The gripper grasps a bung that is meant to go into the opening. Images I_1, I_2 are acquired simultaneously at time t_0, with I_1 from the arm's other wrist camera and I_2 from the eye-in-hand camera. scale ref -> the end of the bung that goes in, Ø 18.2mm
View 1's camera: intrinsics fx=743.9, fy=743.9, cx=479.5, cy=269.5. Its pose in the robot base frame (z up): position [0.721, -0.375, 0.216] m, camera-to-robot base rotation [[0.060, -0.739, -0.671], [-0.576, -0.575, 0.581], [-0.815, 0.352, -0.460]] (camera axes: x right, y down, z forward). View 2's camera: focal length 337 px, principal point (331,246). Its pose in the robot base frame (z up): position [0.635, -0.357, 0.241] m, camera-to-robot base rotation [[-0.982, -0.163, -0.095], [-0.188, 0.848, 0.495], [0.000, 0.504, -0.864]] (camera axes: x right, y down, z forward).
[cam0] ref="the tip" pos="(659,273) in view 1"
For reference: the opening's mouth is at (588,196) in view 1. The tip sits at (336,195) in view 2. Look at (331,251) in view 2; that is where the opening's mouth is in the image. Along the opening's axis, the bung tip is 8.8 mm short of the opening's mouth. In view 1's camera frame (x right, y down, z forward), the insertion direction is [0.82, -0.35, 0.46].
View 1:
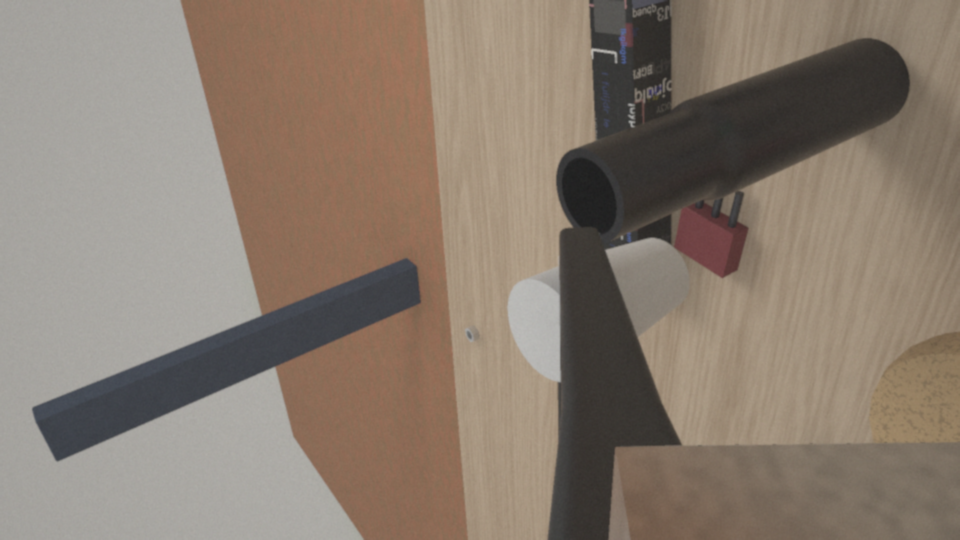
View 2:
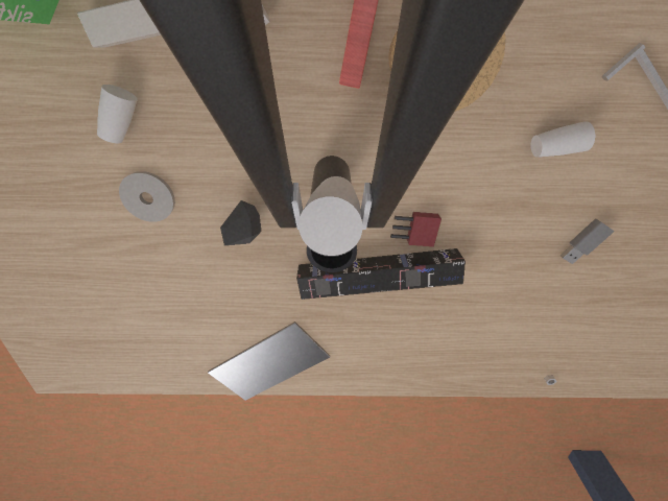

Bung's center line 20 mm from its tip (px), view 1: (588,308)
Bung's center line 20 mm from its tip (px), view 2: (332,213)
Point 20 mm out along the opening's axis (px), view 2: (331,277)
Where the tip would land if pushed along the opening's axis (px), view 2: (336,187)
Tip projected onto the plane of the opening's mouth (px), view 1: (689,257)

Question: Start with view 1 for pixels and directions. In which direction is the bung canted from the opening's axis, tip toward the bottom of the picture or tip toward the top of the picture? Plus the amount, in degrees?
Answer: 0.6 degrees down

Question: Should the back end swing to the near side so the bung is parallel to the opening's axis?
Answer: No

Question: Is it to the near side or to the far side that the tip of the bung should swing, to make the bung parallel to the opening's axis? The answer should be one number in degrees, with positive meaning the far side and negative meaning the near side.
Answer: -5.4

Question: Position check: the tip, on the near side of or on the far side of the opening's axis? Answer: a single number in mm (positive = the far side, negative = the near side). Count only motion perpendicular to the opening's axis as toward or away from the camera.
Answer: -22.1

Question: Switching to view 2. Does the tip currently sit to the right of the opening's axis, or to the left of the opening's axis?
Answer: Right

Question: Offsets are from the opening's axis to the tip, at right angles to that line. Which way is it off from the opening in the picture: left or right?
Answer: Right

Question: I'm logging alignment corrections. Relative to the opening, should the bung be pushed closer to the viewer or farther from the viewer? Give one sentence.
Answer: It should be pushed farther from the viewer.
